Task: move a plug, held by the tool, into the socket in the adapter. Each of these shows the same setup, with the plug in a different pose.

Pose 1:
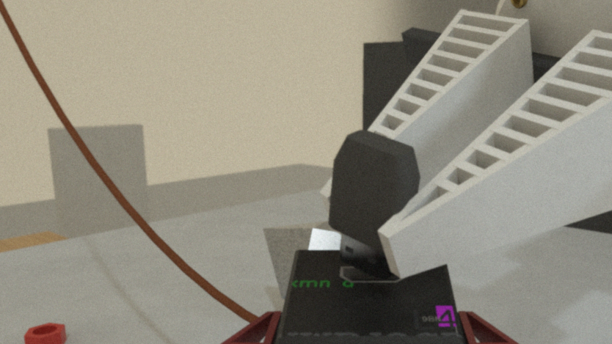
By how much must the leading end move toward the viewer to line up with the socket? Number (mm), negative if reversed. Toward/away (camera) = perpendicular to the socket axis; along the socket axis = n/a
-1
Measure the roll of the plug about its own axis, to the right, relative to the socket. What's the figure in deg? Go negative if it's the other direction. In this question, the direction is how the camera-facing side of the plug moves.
-35
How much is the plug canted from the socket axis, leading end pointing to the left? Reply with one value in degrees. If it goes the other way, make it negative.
6

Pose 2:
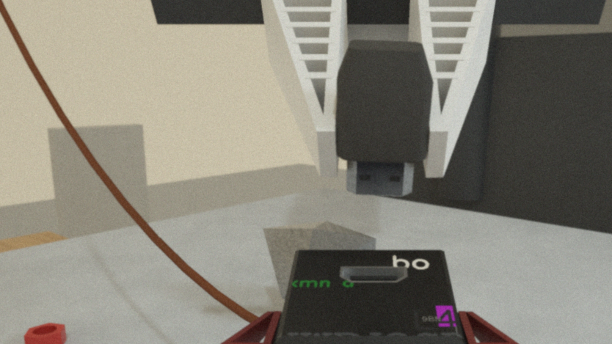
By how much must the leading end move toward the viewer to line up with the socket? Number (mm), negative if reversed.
-1
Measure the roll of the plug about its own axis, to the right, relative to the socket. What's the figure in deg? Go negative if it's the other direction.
0
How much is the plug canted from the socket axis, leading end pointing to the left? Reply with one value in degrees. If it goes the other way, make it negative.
2

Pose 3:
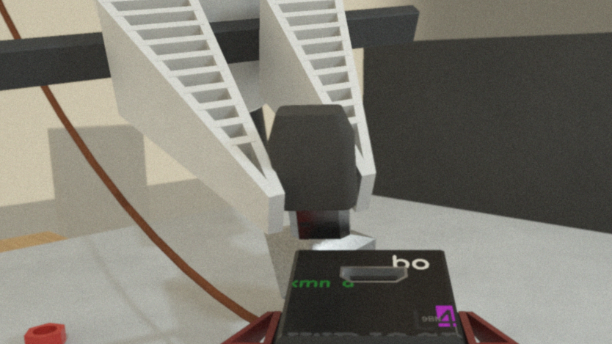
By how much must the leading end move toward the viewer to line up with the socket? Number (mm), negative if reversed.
6
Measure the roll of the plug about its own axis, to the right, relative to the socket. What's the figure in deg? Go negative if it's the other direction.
-2
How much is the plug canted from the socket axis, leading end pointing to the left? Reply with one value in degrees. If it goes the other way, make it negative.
-2

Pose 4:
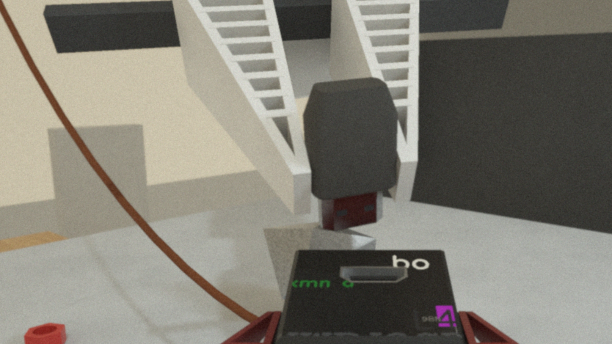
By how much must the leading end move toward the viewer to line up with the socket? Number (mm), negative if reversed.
-2
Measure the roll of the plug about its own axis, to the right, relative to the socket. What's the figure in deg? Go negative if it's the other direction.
21
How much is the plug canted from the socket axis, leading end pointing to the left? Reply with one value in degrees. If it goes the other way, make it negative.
0

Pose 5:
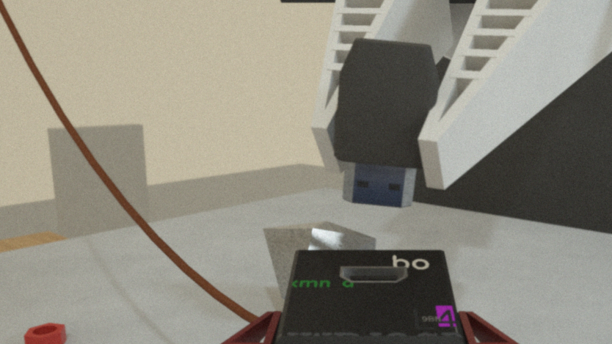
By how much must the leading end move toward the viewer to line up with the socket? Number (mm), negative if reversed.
-9
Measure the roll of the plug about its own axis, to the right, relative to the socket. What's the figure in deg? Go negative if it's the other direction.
-3
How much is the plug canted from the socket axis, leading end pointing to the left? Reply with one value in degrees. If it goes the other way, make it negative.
5

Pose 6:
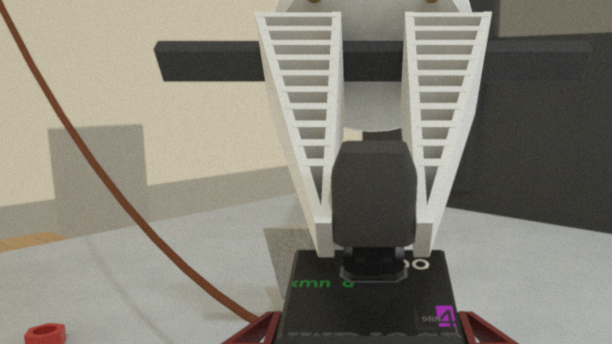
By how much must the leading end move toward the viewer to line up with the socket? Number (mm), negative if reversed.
0
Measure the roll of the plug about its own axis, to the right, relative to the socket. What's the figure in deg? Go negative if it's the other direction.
0
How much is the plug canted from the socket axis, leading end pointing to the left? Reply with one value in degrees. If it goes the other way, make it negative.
0

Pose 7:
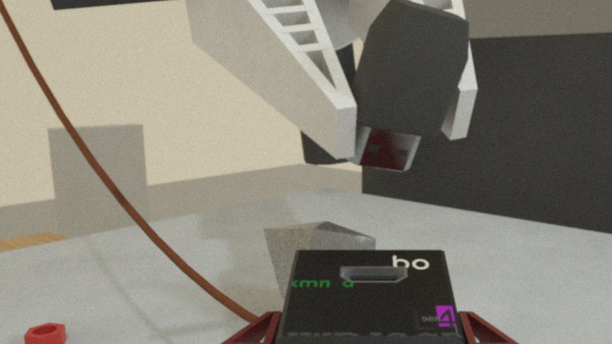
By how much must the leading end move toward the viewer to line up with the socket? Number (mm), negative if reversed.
-6
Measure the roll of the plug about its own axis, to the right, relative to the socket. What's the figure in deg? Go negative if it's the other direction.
18
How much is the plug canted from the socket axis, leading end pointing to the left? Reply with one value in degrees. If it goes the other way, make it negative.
17

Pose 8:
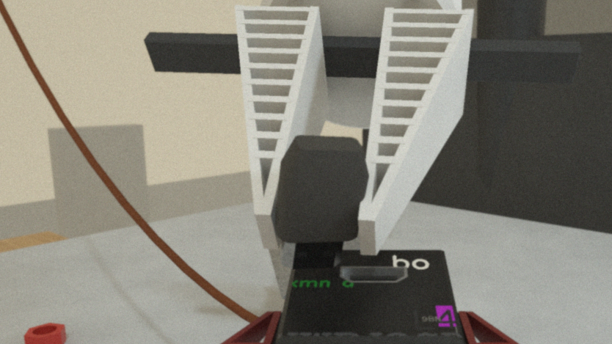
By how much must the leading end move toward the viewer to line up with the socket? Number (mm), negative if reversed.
1
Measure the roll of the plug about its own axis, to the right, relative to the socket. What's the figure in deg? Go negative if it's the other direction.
18
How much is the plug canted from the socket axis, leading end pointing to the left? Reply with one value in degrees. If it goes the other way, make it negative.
10
